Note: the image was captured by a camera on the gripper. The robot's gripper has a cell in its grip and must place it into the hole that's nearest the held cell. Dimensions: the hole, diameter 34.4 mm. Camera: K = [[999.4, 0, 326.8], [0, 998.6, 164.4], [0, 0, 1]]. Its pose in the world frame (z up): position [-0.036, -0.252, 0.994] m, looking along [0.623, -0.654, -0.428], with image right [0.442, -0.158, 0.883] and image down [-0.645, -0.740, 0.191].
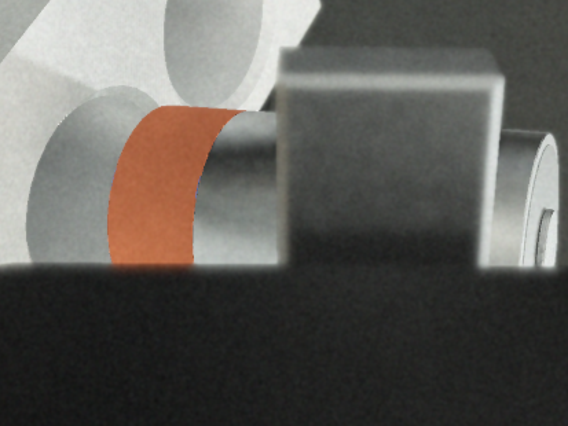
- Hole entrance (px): (108, 198)
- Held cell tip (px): (162, 206)
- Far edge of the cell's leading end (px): (207, 218)
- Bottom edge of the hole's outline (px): (80, 298)
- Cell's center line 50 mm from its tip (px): (465, 240)
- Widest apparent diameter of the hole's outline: 206 px
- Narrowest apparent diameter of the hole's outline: 126 px
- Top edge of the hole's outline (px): (135, 100)
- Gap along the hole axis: 11 mm
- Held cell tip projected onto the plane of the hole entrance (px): (108, 192)
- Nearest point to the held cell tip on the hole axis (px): (162, 212)
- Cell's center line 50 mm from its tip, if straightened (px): (451, 280)
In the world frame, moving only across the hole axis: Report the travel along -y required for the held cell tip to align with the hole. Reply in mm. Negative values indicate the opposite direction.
1
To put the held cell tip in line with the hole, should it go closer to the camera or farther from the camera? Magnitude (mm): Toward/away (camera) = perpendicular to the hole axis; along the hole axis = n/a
Farther, 1 mm
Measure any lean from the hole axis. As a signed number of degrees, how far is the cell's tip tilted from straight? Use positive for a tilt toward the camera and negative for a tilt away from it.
+4°
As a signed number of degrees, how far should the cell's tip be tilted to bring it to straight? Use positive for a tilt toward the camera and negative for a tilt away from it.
-4°
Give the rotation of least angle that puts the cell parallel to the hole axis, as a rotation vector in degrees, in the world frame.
[1, -8, 0]
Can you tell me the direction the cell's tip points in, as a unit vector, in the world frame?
[-0.14, -0.02, -0.99]
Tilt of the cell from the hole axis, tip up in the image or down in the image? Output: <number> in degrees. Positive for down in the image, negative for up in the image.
7
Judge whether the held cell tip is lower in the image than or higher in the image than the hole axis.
Higher
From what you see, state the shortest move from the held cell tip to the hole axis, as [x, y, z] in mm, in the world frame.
[-0.5, -1.0, 0.0]
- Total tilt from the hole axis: 8°
